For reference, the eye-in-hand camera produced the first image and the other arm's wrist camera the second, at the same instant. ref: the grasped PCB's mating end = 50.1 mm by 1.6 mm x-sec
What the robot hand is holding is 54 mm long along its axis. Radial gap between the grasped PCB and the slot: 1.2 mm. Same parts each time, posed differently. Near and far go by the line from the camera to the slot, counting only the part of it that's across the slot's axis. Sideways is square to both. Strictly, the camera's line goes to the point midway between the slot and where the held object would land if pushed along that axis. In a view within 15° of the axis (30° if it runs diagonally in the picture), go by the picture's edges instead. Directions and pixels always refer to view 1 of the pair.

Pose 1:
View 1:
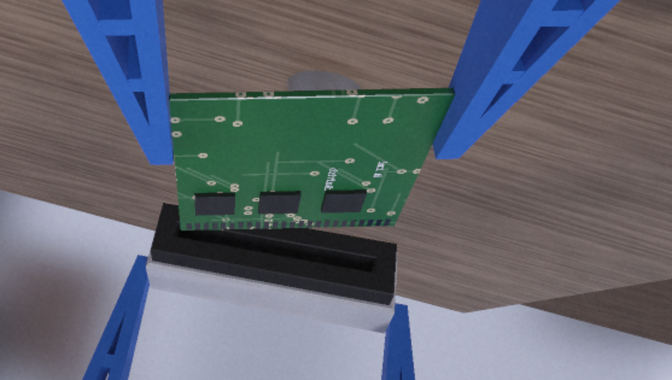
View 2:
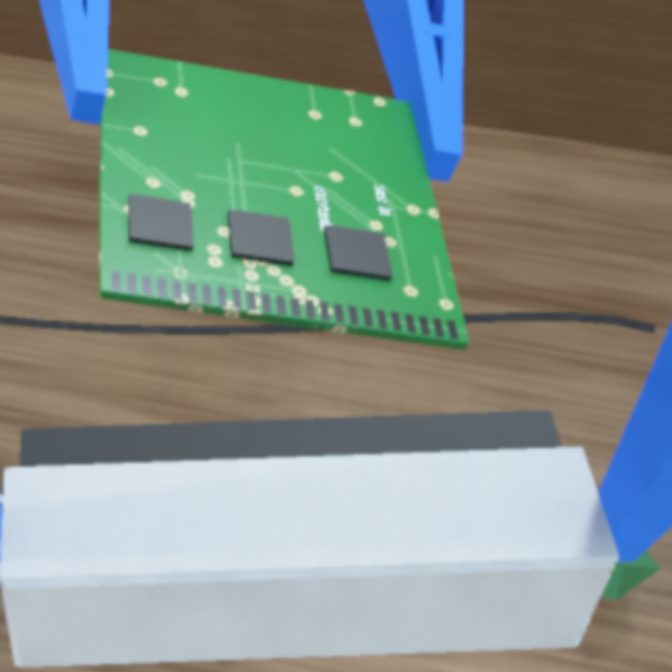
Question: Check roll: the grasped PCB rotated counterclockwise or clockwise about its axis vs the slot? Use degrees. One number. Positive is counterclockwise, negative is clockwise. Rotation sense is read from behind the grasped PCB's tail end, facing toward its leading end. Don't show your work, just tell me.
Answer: 13

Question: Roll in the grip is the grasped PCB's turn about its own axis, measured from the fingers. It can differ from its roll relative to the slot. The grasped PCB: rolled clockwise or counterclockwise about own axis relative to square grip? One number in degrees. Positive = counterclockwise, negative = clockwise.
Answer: 0

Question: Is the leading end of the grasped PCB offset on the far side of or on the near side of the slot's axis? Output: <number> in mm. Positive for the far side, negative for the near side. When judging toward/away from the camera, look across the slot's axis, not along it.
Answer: -3.6

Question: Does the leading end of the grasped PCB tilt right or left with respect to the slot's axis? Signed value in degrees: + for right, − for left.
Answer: -1
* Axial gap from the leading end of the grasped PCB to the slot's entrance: 20.2 mm

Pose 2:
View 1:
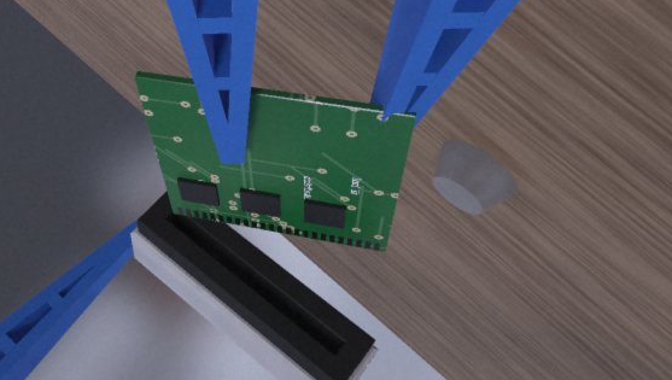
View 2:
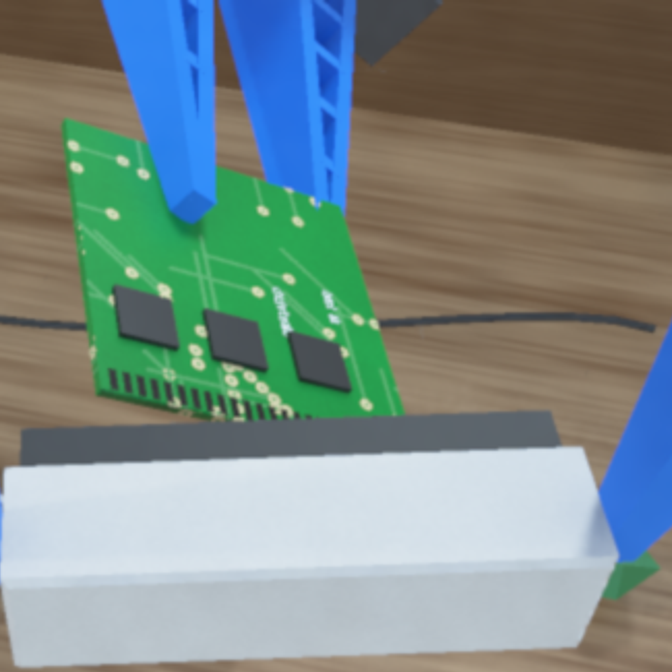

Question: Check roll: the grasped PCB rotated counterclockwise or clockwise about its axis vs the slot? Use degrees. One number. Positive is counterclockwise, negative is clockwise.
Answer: 27

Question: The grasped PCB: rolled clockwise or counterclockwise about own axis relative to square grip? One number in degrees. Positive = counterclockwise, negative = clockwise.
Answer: -15

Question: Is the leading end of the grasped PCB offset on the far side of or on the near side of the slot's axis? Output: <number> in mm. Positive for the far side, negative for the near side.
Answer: 7.6

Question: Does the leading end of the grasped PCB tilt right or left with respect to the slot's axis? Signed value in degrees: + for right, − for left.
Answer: 6
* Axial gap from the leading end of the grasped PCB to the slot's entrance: 12.2 mm

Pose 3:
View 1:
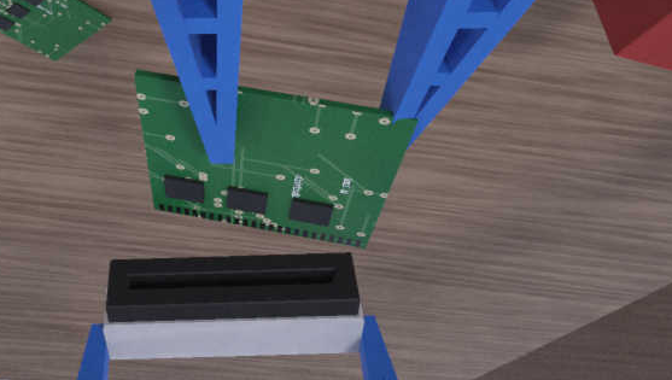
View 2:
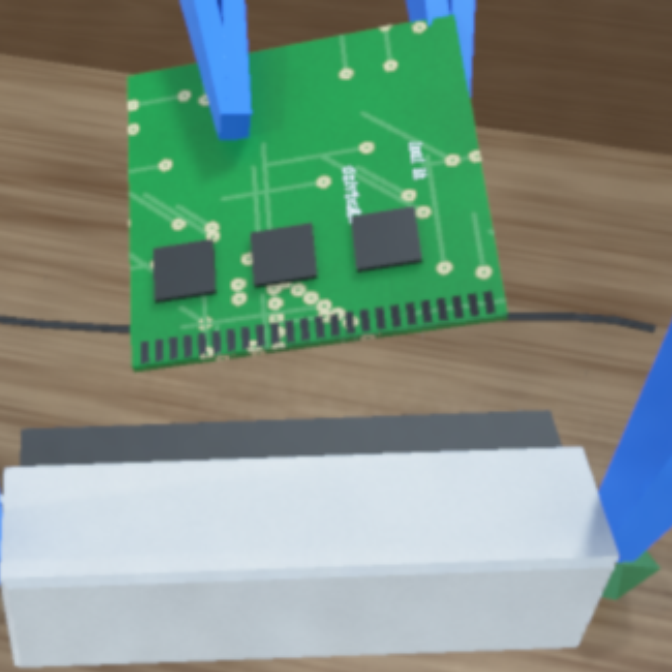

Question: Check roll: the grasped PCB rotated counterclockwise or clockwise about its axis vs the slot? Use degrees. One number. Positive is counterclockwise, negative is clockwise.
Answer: -13

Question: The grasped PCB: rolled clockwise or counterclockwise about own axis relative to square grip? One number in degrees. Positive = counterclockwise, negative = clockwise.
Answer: -13

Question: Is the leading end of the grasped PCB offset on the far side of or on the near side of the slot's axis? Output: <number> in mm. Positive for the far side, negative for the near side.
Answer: 1.2

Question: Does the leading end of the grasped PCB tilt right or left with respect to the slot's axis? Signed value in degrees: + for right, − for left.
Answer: -2
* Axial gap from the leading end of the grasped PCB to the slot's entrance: 20.3 mm

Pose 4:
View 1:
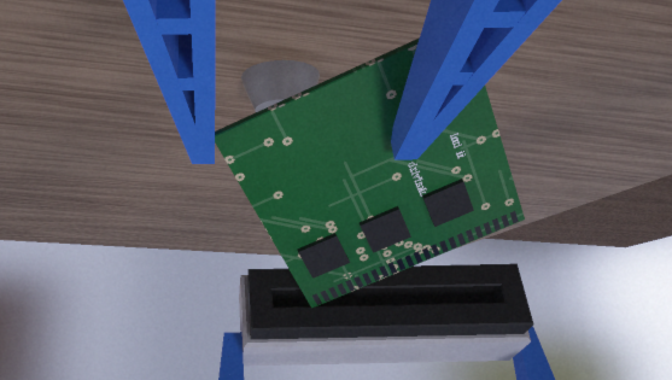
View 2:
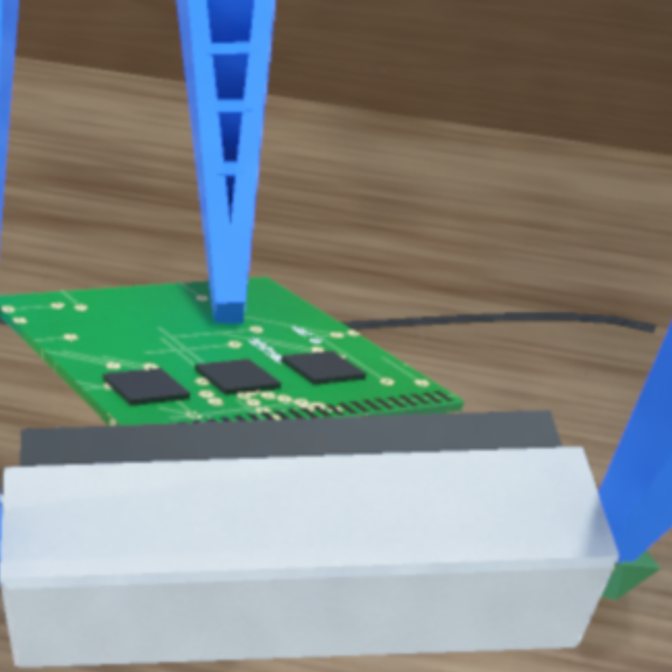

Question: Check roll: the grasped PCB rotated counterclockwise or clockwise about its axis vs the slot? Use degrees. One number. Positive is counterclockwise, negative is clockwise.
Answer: 11

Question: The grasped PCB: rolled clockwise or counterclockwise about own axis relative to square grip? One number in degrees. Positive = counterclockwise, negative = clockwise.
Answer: 7

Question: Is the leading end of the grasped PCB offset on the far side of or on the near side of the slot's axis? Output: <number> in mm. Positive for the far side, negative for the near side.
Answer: 6.4

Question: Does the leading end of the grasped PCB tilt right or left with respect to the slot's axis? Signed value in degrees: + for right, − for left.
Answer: 31
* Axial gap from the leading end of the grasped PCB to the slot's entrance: 8.7 mm

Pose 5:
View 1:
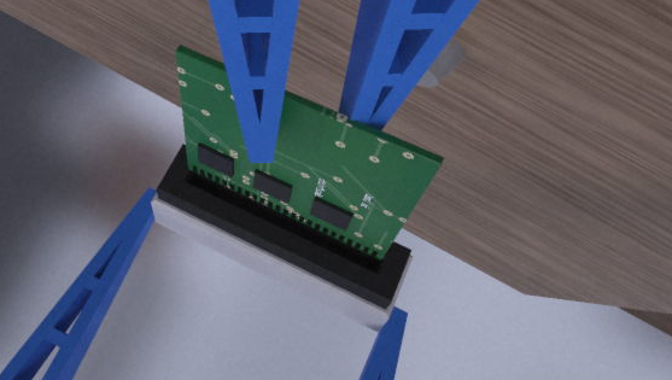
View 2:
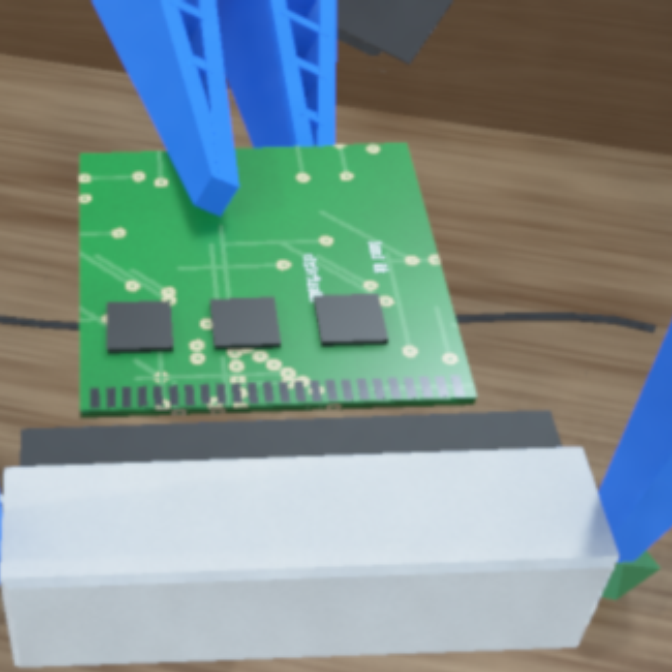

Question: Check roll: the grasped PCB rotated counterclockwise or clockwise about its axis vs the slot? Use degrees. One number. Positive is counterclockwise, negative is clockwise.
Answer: 0

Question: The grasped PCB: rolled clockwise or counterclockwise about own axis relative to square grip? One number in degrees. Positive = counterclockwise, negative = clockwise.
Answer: -28

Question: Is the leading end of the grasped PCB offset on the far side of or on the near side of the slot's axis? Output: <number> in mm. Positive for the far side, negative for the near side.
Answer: -0.7

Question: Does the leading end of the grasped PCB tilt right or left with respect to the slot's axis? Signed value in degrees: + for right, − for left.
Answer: 0
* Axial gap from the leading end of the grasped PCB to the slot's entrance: 7.4 mm

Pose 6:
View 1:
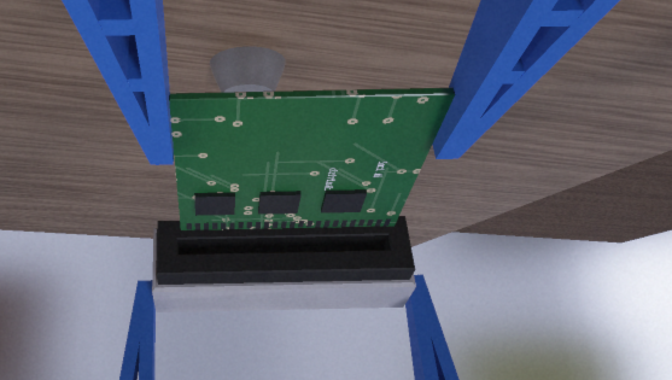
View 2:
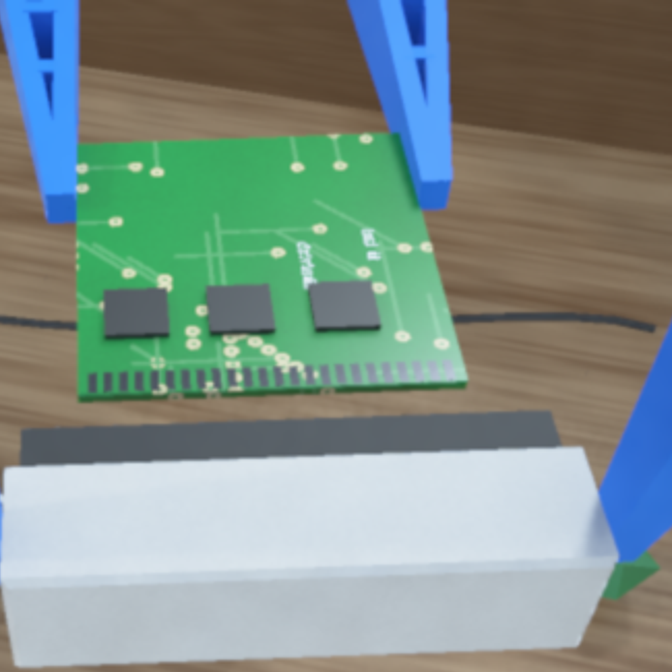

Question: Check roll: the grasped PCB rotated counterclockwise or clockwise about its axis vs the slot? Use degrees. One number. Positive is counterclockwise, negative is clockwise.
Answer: 0

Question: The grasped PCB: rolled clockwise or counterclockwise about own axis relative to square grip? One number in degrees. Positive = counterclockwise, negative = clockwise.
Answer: 0

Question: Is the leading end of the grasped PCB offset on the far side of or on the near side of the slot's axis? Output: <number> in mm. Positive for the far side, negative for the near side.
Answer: 0.0

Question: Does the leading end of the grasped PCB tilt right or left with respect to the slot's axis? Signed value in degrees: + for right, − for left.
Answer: 0
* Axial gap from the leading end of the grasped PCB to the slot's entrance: 10.9 mm
